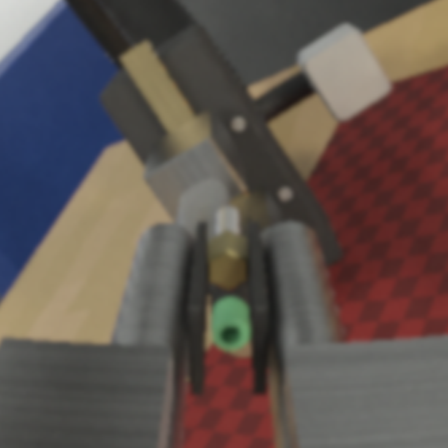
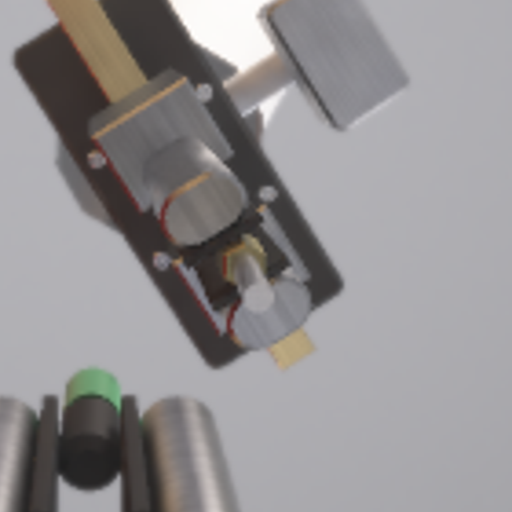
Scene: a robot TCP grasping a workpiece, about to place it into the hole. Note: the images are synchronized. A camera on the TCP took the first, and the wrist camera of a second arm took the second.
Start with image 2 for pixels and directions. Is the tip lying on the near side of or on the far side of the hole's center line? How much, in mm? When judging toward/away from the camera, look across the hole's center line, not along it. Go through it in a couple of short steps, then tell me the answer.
Image 2: tip at (258, 298), hole at (93, 392)
Image 1: tip at (227, 217), hole at (230, 335)
Let g be the gap along the axis, d the offset away from image 2's camera, and s the offset to the right in image 2
s ≈ 28.5 mm
In image 2 it looks 16.3 mm out along the axis: 0.36 g - 0.91 d + 0.21 s = 16.3
In image 1 it looks -27.1 mm out along the axis: 0.45 g + 0.34 d - 0.82 s = -27.1
Solving: g = 0.2 mm, d = -11.3 mm
Answer: 11.3 mm to the near side
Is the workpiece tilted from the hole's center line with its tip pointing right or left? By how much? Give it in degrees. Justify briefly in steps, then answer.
Tip at (258, 298)
30 mm back along its center line: (238, 254)
If it were straight, that would be at (238, 254)
The difference has a component of 0.3 px right
At about 5.37 px/mm, that's 0.3 / 5.37 = 0.1 mm
Its tail end leans asin(0.1 / 30) = 0° that way
Answer: 0°
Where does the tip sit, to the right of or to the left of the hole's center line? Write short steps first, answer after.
Tip at (258, 298), hole at (93, 392)
Gap along the axis ≈ 0.5 mm
Pushed straight in, it lands at (258, 298)
Its miss has a component of 179.2 px right
Scale that way ≈ 6.29 px/mm
Offset = 179.2 / 6.29 = 28.5 mm
Answer: right
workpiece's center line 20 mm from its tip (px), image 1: (228, 247)
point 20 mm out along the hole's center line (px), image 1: (231, 375)
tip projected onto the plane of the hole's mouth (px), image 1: (227, 216)
